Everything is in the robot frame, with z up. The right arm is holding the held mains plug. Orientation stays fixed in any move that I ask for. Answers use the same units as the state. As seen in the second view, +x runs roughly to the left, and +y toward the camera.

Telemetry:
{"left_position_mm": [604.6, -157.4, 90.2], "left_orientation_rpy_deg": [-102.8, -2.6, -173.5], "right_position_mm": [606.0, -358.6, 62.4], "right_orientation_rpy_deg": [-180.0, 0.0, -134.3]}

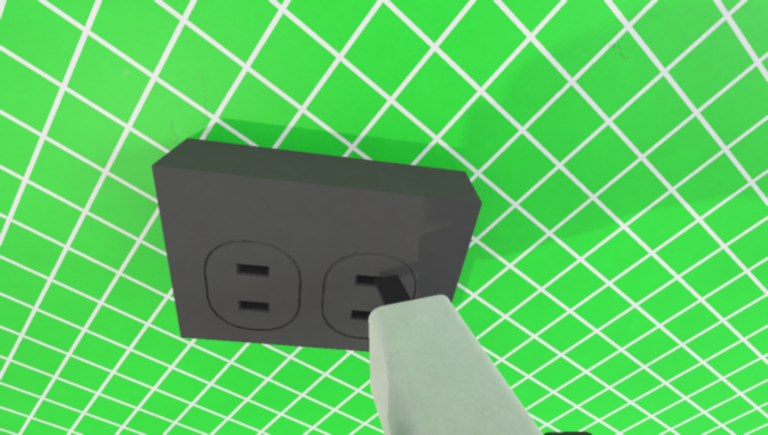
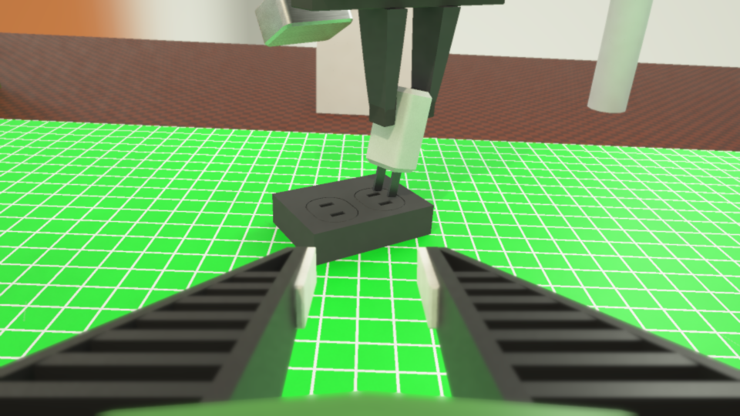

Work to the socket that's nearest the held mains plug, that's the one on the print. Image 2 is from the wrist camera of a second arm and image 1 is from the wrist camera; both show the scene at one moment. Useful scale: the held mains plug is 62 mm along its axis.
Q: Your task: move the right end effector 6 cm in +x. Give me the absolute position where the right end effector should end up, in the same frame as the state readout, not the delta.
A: [666.0, -358.6, 62.4]
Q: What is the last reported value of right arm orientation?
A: [-180.0, 0.0, -134.3]
